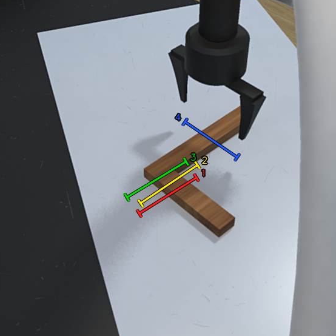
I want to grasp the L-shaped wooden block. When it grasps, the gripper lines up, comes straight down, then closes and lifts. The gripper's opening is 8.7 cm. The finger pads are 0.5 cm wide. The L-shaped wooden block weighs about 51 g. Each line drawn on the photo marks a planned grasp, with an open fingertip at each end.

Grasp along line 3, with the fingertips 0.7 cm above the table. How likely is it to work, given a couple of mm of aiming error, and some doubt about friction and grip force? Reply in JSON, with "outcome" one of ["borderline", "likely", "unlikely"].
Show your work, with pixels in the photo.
Open fingertips: (126, 197) and (186, 161)
Way in: a finger hits the L-shaped wooden block at (185, 156).
Answer: {"outcome": "unlikely"}
